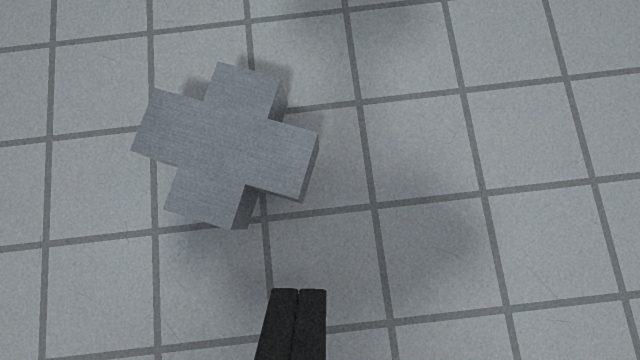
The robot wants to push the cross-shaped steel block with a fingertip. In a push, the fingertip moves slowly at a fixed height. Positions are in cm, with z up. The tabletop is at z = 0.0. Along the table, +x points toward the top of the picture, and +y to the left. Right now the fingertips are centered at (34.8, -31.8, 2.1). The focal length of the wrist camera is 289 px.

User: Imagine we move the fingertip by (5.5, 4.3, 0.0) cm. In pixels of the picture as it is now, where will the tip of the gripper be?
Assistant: (200, 160)

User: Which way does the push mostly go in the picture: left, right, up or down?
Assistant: up

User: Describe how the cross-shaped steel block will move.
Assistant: It slides, and turns clockwise by about 40° (seen from above).

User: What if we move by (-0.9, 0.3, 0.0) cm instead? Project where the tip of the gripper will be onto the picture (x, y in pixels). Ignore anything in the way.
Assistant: (290, 322)

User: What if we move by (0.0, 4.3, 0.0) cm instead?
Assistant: (191, 296)
